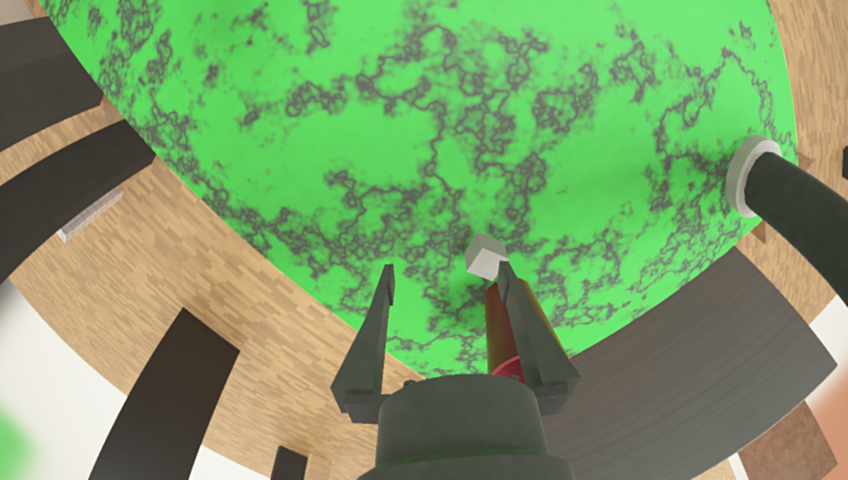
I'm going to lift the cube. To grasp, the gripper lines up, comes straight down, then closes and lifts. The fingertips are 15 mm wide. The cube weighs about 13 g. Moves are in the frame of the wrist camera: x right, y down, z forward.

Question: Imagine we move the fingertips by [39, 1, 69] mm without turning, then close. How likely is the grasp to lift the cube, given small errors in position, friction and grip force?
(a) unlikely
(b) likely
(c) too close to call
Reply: c
